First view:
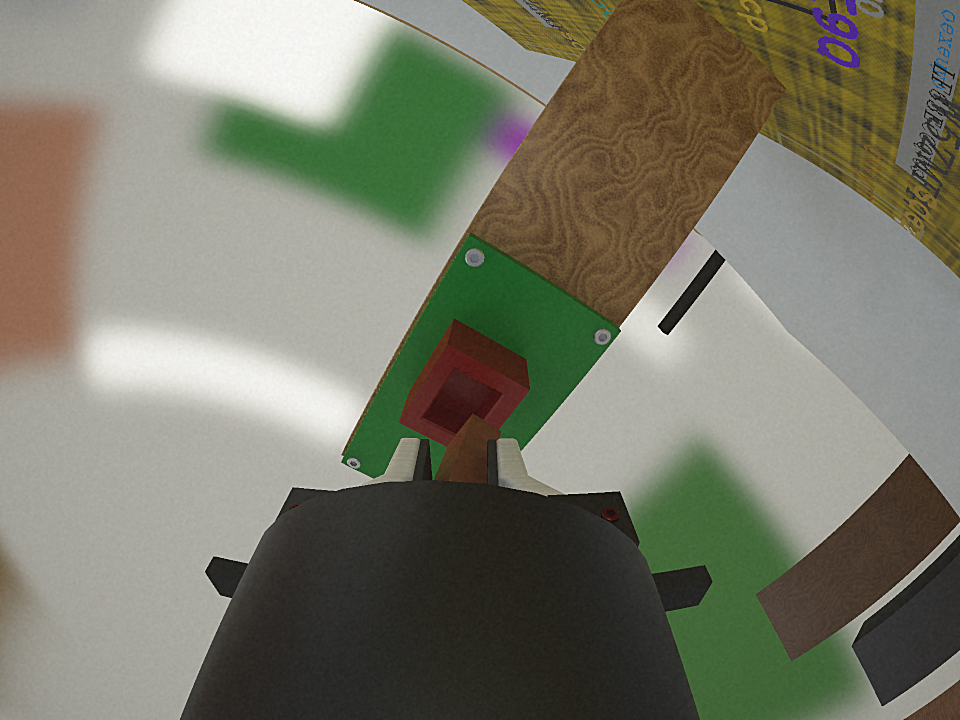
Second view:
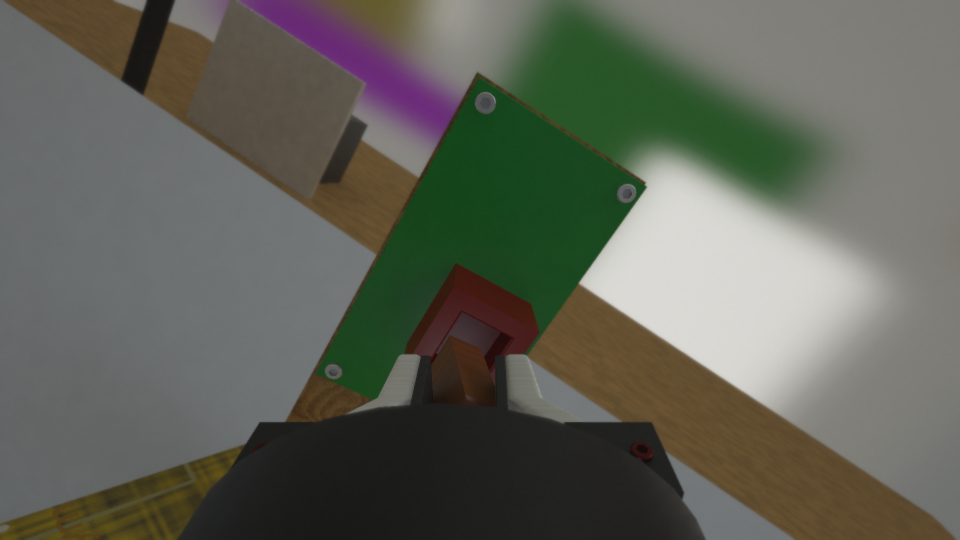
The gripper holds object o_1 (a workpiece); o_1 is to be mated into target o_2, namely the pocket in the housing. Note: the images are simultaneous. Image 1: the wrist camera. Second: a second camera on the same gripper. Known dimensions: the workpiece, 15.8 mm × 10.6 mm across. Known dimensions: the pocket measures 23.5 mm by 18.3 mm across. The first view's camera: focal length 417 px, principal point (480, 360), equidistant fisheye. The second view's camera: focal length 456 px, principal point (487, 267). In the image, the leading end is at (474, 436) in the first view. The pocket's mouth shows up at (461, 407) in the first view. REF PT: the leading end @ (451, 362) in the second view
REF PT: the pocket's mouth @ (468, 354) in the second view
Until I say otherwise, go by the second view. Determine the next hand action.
Swing the workpiece's tail end 9 degrees left, pivoting on its leading end. Move the workpiece 5.1 mm right and 3.6 mm away from the camera. Then push it straight in.
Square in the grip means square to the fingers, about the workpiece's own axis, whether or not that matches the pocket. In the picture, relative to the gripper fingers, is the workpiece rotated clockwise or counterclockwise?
It's rotated clockwise.
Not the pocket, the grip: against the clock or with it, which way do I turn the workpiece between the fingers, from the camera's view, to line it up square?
against
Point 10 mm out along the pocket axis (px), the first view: (459, 425)
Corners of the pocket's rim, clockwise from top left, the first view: (455, 369), (503, 395), (467, 441), (422, 418)
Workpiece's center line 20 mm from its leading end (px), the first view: (460, 478)
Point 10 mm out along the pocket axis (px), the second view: (468, 371)
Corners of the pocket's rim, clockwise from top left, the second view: (462, 313), (511, 339), (474, 393), (425, 369)
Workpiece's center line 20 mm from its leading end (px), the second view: (461, 403)
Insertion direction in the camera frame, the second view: [-0.04, -0.34, 0.94]
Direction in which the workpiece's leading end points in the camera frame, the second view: [-0.20, -0.33, 0.92]
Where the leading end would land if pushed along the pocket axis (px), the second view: (452, 344)
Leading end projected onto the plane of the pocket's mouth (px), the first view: (476, 417)
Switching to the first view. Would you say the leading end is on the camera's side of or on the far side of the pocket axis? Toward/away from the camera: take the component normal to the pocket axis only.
Far side
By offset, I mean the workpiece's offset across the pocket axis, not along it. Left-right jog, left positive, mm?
5.3 mm
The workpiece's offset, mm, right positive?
5.3 mm
